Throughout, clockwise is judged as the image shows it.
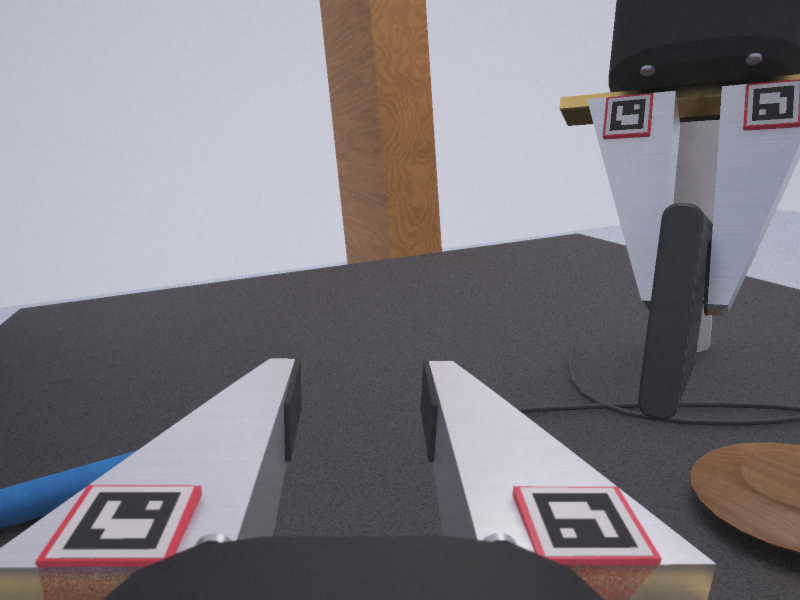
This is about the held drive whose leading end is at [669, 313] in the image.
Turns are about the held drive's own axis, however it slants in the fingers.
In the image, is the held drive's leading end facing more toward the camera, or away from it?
toward
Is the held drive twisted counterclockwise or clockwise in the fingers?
clockwise
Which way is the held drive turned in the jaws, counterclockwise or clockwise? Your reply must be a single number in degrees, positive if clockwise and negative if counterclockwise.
4
